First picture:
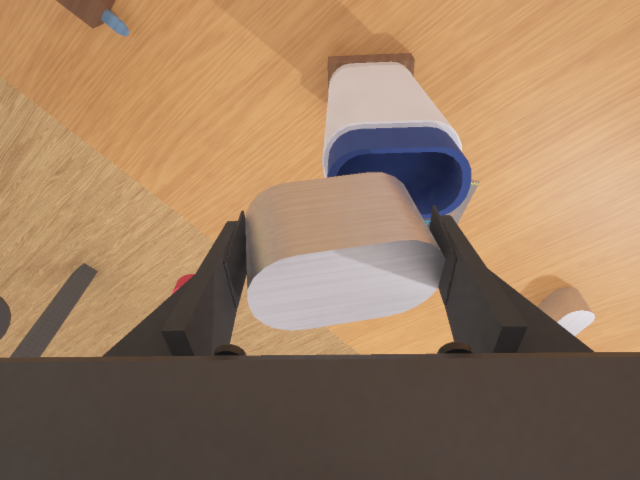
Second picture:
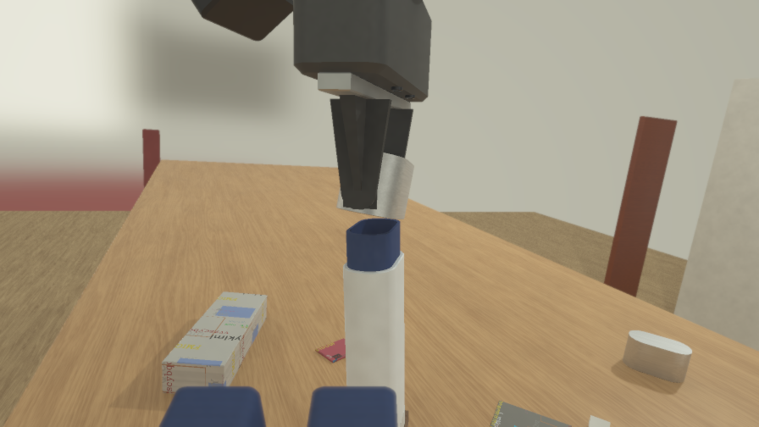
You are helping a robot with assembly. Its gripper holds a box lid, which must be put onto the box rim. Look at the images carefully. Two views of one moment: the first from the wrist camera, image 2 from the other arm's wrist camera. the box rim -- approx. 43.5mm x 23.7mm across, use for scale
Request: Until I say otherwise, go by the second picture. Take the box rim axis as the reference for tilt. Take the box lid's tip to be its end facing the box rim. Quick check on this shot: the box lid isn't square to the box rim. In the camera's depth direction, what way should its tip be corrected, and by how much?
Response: Away from the camera, 8.8°
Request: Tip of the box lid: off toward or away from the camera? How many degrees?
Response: Toward, 8.8°
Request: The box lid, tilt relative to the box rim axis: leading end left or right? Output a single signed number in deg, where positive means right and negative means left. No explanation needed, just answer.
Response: -11.7
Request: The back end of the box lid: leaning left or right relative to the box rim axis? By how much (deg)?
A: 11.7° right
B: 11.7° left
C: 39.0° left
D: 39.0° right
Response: A
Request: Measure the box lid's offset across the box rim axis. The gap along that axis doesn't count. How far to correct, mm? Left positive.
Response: -1 mm
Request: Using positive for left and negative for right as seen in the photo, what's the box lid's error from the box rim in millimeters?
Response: +1 mm
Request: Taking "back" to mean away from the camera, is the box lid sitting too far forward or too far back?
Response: too far forward
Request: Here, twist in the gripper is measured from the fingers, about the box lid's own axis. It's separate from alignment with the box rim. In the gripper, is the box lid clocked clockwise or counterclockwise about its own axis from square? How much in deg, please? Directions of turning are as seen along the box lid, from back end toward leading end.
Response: Clockwise, 0.8°
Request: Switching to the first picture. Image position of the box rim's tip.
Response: (397, 185)
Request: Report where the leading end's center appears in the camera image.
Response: (328, 217)
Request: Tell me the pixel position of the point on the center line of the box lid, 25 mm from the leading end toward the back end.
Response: (346, 282)
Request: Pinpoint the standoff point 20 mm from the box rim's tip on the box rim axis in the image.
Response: (407, 219)
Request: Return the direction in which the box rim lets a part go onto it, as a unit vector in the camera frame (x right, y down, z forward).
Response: [0.04, -0.57, 0.82]
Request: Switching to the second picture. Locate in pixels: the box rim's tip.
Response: (374, 226)
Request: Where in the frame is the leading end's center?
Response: (372, 213)
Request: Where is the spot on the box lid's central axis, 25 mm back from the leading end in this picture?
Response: (381, 162)
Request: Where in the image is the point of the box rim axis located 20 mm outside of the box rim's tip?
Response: (373, 188)
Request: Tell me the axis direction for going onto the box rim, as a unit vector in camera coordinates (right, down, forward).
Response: [0.02, 0.98, 0.19]
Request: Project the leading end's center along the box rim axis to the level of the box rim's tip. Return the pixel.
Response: (372, 235)
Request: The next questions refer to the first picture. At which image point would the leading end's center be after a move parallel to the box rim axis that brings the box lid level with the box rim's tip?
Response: (329, 199)
